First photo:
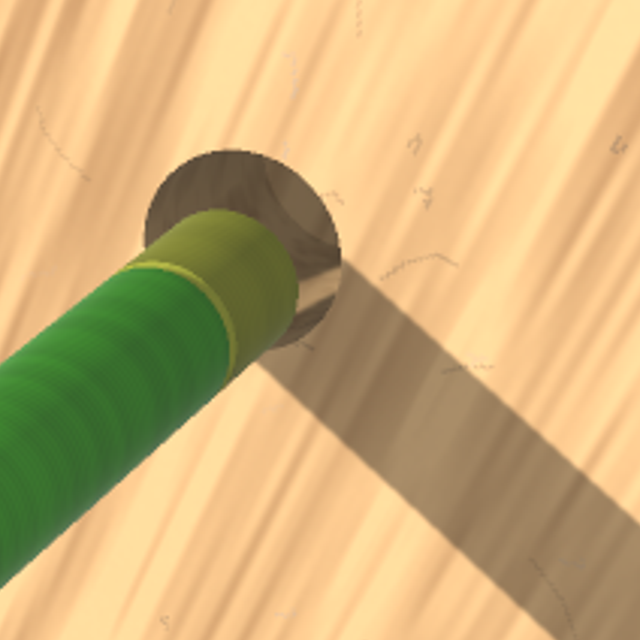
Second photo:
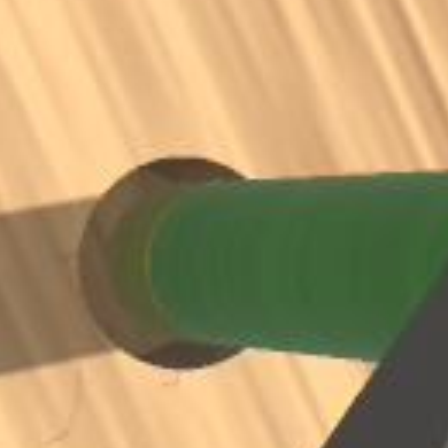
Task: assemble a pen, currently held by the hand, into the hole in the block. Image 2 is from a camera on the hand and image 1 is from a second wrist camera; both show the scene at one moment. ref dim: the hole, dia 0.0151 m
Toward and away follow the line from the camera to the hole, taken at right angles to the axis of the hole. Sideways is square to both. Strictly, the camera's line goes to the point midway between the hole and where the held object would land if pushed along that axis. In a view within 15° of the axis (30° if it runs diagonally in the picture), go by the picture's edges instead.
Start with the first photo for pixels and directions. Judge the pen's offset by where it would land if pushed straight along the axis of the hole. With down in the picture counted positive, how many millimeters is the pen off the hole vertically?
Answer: 1 mm
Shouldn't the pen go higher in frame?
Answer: Yes
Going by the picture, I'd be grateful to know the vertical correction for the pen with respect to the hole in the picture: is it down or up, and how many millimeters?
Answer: Up, 1 mm
